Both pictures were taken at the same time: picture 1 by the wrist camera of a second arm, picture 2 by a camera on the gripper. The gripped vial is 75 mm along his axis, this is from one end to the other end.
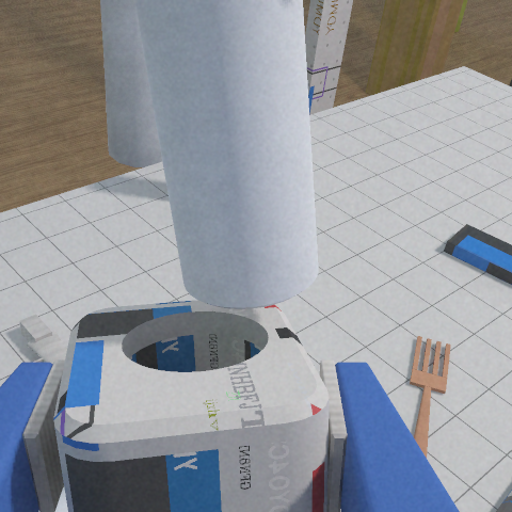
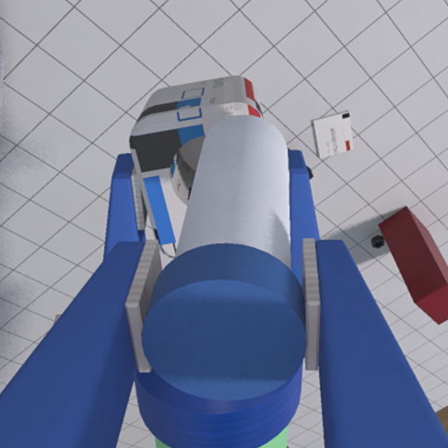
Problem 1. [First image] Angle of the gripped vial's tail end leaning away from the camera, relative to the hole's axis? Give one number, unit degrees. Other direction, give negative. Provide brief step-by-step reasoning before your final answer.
If it were straight, the gripped vial would be seen about 71° from end-on
It's seen about 62° from end-on
Its tail end leans 71 - 62 = 9° nearer to the camera, so its tip points further from the camera
Final answer: -9
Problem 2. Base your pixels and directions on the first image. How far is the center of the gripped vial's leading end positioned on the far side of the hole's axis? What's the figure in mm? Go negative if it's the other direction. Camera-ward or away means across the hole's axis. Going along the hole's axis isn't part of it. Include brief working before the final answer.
The first image: tip at [251, 278], hole at [195, 338]
The second image: tip at [245, 153], hole at [212, 175]
Let g be the gap along the axis, d the offset away from the first image's camera, and s the offset to the right in the first image
s ≈ 10.3 mm
In the first image it looks 10.2 mm out along the axis: 0.91 g + 0.41 d - 0.02 s = 10.2
In the second image it looks -7.0 mm out along the axis: 0.34 g - 0.93 d - 0.15 s = -7.0
Solving: g = 7.5 mm, d = 8.6 mm
Final answer: 8.6
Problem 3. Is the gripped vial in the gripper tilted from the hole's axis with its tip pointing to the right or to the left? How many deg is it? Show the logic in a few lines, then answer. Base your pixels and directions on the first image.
Tip at [251, 278]
30 mm back along its center line: [231, 109]
If it were straight, that would be at [246, 103]
The difference has a component of 15.7 px to the left
At about 6.26 px/mm, that's 15.7 / 6.26 = 2.5 mm
Its tail end leans asin(2.5 / 30) = 5° that way, so its tip points to the right
Final answer: 5° right
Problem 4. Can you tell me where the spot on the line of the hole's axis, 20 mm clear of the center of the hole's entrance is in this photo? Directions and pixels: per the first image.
[188, 224]
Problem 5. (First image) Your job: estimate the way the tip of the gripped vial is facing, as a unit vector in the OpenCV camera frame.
[0.10, 0.85, 0.51]
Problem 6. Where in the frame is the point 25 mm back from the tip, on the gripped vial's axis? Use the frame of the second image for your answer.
[240, 198]
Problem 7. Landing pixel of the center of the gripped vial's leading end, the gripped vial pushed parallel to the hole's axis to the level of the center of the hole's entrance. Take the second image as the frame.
[244, 145]
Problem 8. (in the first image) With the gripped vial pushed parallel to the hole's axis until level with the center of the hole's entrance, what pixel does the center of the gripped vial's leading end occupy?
[252, 316]
